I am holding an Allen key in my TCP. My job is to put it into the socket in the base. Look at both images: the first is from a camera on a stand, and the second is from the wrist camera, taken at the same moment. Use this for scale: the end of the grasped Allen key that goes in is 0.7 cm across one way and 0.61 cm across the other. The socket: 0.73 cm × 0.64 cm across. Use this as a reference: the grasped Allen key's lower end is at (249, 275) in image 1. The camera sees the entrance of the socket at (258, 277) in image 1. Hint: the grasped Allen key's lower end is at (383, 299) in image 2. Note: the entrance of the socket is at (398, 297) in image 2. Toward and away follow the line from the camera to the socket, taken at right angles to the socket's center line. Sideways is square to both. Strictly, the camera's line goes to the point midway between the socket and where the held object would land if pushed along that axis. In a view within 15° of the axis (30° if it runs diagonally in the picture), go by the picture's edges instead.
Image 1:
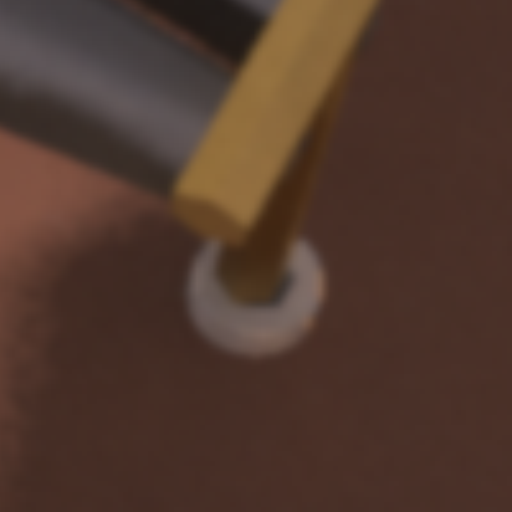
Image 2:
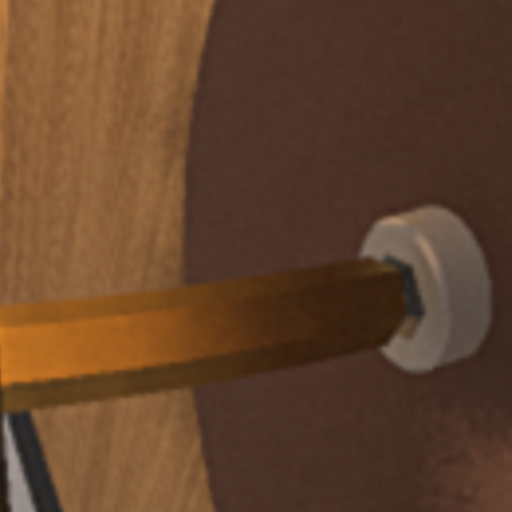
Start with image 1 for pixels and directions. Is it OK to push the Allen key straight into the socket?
Not yet. Tilt the Allen key's tail end 8 deg away from the camera, pivoting on its tip. Shift the Allen key 1 mm right and 1 mm away from the camera. Then push it straight in.
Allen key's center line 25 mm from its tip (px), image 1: (279, 166)
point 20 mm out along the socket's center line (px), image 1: (298, 169)
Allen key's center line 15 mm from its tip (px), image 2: (203, 334)
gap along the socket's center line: 2 mm
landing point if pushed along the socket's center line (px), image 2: (408, 291)
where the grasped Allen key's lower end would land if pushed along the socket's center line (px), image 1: (245, 286)
